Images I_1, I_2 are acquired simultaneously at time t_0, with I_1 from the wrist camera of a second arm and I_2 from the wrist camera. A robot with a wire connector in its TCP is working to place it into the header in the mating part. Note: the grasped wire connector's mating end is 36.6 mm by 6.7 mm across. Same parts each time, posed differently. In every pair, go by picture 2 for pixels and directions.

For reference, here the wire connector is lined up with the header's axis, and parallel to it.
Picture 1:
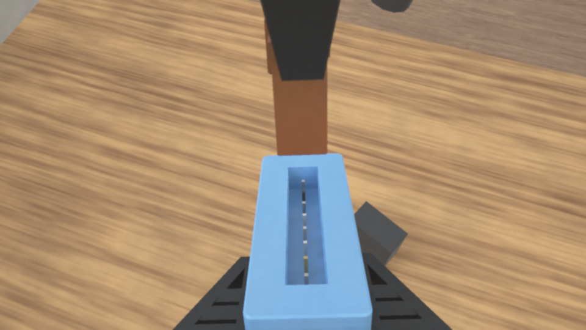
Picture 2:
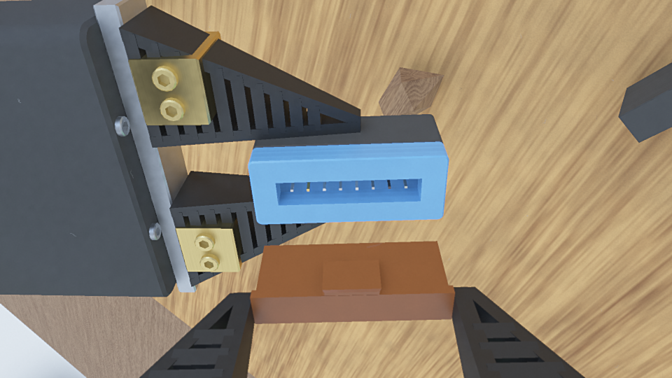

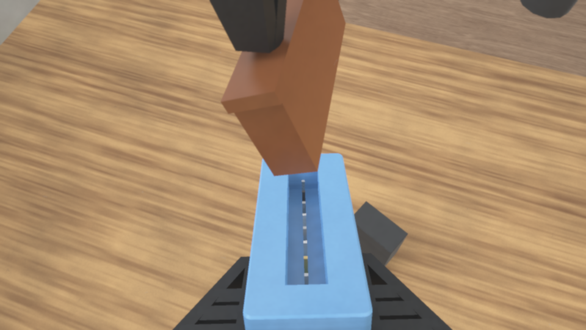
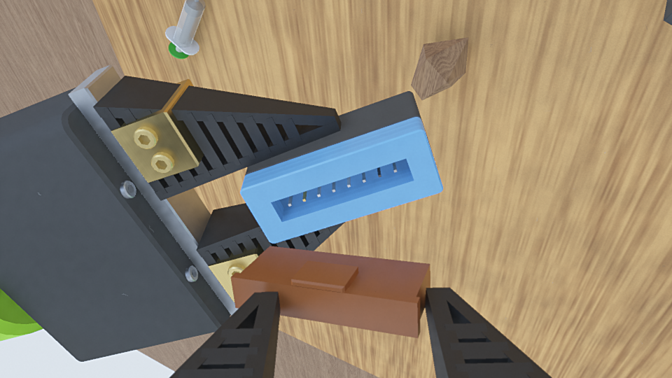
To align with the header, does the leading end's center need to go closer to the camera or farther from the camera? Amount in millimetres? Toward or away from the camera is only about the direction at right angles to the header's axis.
2.4 mm closer
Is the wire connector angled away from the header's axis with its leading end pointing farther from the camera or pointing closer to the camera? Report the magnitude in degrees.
14 degrees farther
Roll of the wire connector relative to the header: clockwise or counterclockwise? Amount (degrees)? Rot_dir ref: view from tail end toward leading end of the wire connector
14 degrees clockwise
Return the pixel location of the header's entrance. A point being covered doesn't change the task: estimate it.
(341, 191)

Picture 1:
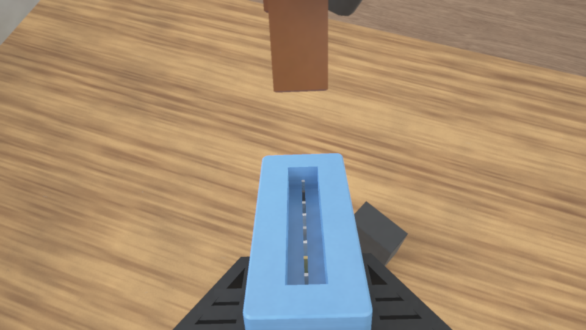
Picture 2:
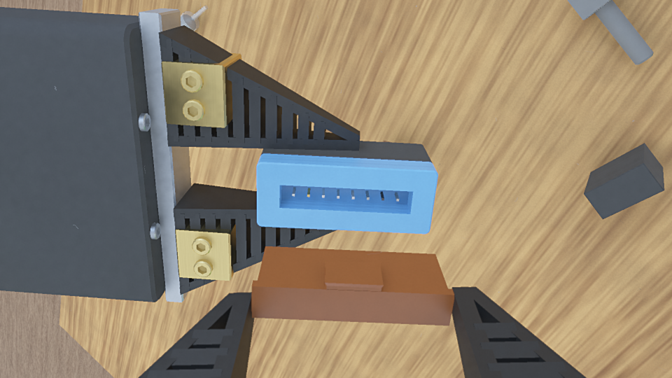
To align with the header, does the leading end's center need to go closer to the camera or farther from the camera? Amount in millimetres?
0.1 mm closer
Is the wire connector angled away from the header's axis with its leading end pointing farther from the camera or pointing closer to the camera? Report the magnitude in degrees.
0 degrees
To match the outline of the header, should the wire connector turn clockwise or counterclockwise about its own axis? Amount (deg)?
0 degrees
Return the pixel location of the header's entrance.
(345, 199)
